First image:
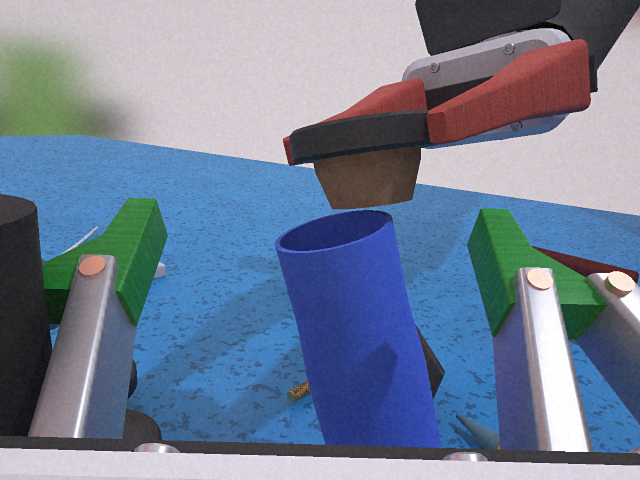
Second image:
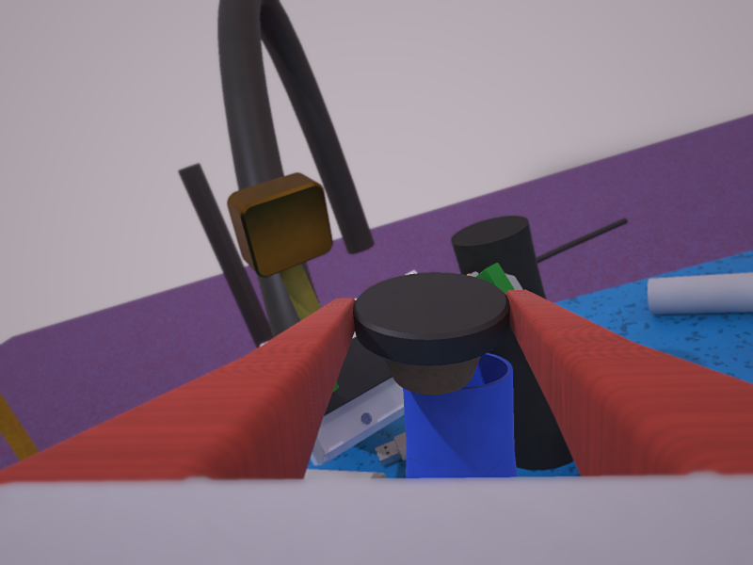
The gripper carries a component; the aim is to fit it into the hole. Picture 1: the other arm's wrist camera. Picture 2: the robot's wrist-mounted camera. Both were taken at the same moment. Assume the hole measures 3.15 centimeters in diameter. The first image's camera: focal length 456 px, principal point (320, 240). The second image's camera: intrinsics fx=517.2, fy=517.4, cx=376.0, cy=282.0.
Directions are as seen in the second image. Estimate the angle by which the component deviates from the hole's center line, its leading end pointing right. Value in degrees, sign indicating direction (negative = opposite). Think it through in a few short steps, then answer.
Leading end at (432, 371)
20 mm back along its center line: (430, 309)
If it were straight, that would be at (429, 304)
The difference has a component of 1.0 px right
At about 3.57 px/mm, that's 1.0 / 3.57 = 0.3 mm
Its tail end leans asin(0.3 / 20) = 1° that way, so its leading end points left
Final answer: -1
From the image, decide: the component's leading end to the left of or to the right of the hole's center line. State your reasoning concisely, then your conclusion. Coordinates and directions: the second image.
Leading end at (432, 371), hole at (456, 367)
Gap along the axis ≈ 3.5 mm
Pushed straight in, it lands at (433, 382)
Its miss has a component of 23.8 px left
Scale that way ≈ 3.32 px/mm
Offset = 23.8 / 3.32 = 7.2 mm
Final answer: Left
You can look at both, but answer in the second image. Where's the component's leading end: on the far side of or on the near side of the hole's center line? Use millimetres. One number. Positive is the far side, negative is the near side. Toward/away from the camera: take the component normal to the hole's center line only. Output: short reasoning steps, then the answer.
The second image: leading end at (432, 371), hole at (456, 367)
The first image: leading end at (371, 203), hole at (332, 229)
Let g be the gap along the axis, d the offset away from the second image's camera, and s the offset to the right in the second image
s ≈ -7.2 mm
In the second image it looks -1.0 mm out along the axis: 0.94 g + 0.35 d + 0.01 s = -1.0
In the first image it looks 12.9 mm across the axis (right is positive): -0.61 d - 0.79 s = 12.9
Solving: g = 3.4 mm, d = -11.8 mm
Final answer: -11.8
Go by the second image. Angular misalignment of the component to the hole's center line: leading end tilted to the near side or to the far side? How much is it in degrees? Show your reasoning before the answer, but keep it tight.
If it were straight, the component would be seen about 69° from end-on
It's seen about 58° from end-on
Its tail end leans 69 - 58 = 11° to the near side, so its leading end points to the far side
Final answer: Far side, 11 degrees
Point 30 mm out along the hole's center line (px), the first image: (307, 124)
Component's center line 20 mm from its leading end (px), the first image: (363, 134)
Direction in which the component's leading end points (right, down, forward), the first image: [0.13, 0.98, 0.14]
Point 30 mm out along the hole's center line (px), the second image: (452, 273)
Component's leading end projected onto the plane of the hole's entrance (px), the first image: (374, 215)
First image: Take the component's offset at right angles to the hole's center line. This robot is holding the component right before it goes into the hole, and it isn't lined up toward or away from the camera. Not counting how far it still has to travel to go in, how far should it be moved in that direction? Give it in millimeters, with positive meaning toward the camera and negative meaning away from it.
+5.7 mm
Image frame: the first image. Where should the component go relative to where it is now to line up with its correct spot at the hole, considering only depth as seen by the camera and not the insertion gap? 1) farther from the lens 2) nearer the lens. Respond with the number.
2
